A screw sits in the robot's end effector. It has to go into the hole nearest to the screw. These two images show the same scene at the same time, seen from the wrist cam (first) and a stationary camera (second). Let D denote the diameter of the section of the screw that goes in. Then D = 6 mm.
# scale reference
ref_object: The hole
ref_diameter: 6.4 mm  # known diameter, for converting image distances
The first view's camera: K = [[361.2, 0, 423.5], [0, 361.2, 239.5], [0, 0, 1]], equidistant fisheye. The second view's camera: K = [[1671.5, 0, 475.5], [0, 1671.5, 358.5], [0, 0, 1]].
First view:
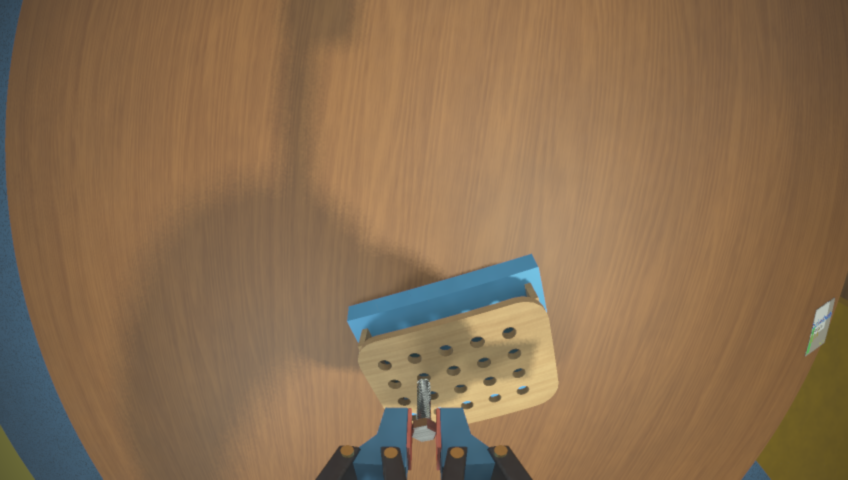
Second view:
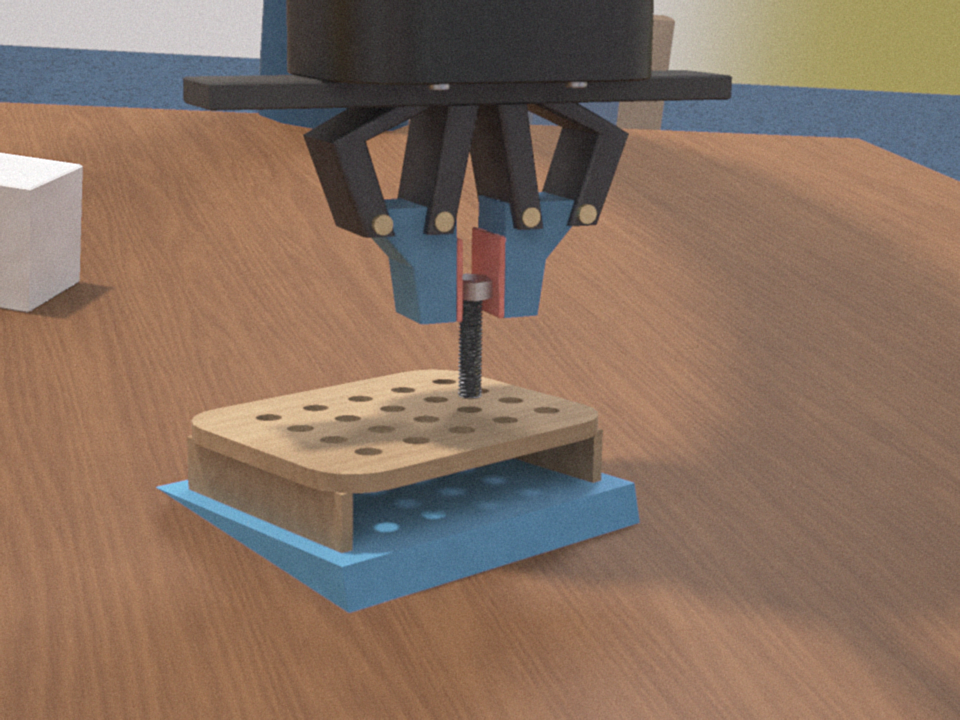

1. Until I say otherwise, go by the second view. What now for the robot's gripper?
It's lined up and straight, so push it straight in.
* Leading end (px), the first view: [423, 383]
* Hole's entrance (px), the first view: [423, 378]
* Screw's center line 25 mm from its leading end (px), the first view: [424, 426]
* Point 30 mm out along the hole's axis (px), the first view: [423, 429]
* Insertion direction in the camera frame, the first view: [0.00, -0.37, 0.93]
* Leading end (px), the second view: [469, 396]
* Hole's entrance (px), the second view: [469, 409]
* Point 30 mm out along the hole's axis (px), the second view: [471, 288]
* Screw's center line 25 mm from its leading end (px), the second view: [470, 295]
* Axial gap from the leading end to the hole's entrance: 3 mm
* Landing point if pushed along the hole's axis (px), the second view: [469, 409]
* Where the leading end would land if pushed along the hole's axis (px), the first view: [423, 378]

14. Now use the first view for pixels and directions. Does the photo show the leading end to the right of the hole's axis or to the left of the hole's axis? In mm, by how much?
0 mm
